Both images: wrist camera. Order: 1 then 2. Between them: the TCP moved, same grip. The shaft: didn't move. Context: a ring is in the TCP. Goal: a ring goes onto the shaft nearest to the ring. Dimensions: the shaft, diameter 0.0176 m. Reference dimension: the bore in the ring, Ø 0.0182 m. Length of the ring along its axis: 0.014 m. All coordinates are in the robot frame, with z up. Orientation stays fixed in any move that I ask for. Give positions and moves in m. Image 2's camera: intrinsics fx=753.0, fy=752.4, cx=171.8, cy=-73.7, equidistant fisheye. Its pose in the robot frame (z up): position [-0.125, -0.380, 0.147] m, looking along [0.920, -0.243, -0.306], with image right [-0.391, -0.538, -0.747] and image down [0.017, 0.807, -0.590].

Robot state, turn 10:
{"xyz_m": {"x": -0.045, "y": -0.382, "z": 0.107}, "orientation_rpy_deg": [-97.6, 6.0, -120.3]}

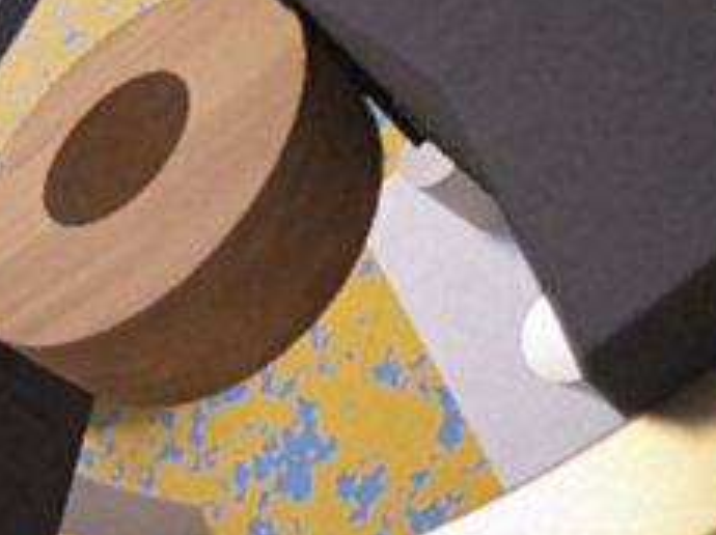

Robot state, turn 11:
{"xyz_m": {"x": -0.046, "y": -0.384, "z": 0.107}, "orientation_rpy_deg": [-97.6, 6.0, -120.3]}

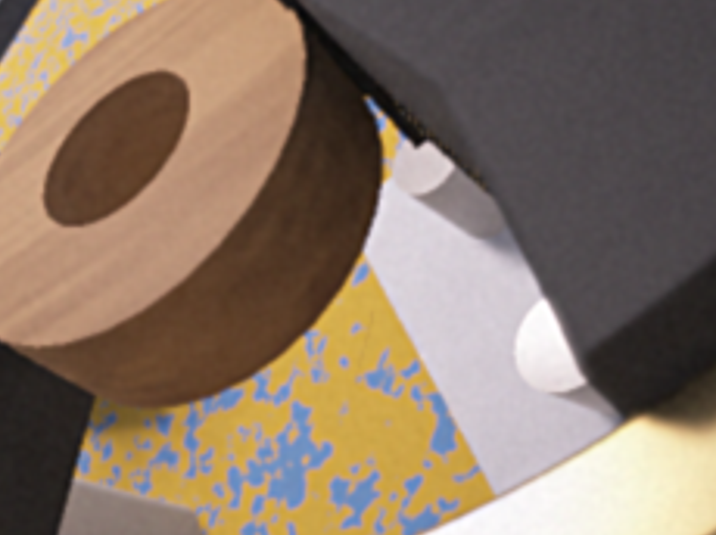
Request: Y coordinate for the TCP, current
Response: -0.384 m

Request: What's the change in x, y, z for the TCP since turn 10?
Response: {"x": -0.001, "y": -0.002, "z": 0.000}

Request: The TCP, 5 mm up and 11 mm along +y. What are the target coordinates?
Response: {"x": -0.046, "y": -0.373, "z": 0.112}
